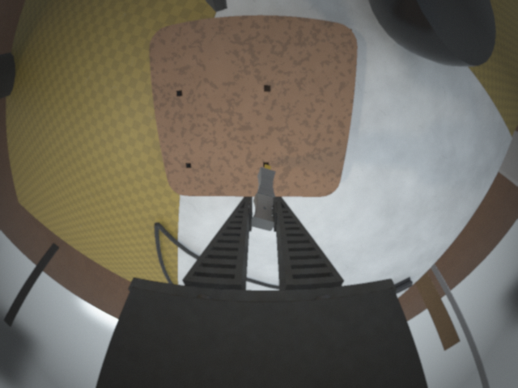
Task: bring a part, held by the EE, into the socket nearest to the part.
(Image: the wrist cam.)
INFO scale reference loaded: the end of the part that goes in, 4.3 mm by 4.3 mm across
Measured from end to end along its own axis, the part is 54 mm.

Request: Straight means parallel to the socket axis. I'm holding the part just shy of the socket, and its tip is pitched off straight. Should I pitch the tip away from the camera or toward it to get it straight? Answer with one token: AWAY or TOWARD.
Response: AWAY
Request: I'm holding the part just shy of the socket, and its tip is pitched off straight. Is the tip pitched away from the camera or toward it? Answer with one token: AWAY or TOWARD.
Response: TOWARD
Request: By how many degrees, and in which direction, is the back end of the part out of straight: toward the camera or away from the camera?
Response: 5°, away from the camera
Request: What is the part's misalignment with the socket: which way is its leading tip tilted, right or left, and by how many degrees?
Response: Right, 4 degrees
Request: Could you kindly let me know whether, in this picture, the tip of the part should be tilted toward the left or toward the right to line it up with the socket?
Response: The tip should be tilted toward the left.
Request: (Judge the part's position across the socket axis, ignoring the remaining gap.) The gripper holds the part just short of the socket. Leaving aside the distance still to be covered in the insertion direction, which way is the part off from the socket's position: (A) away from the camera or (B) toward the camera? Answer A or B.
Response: B
